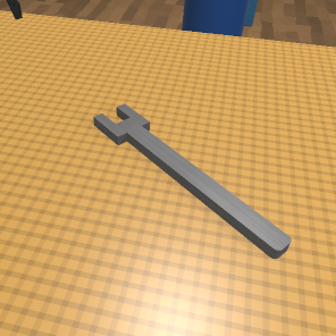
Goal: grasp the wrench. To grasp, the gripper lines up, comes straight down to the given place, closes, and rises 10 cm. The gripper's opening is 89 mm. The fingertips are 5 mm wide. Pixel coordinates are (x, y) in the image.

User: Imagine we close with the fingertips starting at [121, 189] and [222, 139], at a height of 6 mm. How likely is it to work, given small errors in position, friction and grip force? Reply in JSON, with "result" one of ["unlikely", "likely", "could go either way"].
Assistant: {"result": "could go either way"}
